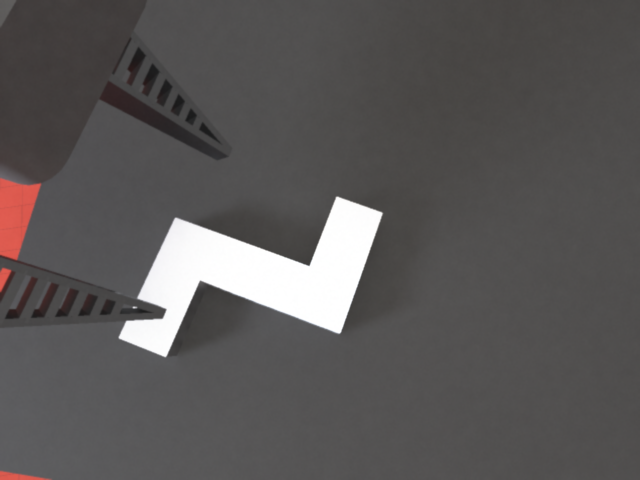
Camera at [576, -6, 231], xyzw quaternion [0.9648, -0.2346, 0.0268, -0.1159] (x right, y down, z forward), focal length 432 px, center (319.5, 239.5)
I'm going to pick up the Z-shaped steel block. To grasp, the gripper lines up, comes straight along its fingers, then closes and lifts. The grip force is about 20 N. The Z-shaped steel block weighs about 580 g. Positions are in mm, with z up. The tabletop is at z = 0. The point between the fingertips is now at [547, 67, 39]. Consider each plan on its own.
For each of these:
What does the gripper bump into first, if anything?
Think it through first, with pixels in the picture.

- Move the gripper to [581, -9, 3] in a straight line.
Path of the gripper's tip: [193, 229] to [333, 344]
Height above the table: 39 mm to 3 mm
After 62 mm, a finger hits the Z-shaped steel block at [319, 242].
Answer: The Z-shaped steel block

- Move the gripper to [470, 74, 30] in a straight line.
Path of the gripper's tip: [193, 229] to [39, 294]
Height above the table: 39 mm to 30 mm
Nothing is in the way.
Answer: Nothing

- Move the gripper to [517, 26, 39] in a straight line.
Path of the gripper's tip: [193, 229] to [166, 341]
Height above the table: 39 mm to 39 mm
Nothing is in the way.
Answer: Nothing
